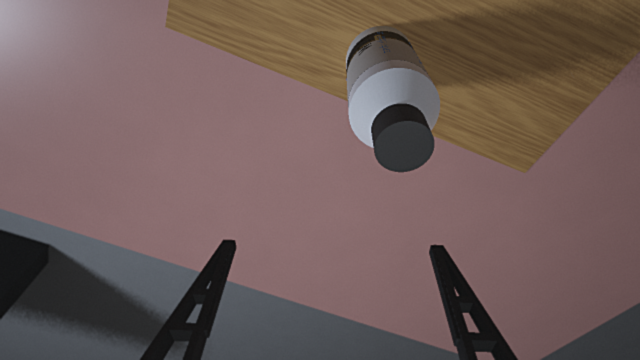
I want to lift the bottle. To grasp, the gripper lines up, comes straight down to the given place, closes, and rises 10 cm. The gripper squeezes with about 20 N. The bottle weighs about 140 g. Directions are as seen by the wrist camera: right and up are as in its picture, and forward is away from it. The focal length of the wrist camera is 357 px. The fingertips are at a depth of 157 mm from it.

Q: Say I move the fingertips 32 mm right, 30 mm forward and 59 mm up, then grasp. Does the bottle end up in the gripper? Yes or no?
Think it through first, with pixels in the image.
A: Open fingertips: (309, 122) and (472, 124)
Their height above the table: 101 mm
Way in: clear.
The fingers overlap it by 25 mm from their tips.
Width at the pads: 32 mm
Once gripped, the pads press on it about 30° from head-on.
Weight: about 140 g
Center of mass: (387, 88), 0 mm horizontally from the middle of where it's gripped
The pads can hold that.
Answer: Yes

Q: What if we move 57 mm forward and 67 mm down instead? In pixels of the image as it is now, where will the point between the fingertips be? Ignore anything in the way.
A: (328, 340)

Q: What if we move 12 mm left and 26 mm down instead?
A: (305, 305)

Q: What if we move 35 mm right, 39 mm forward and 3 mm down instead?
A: (392, 238)

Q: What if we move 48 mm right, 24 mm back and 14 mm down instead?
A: (462, 296)
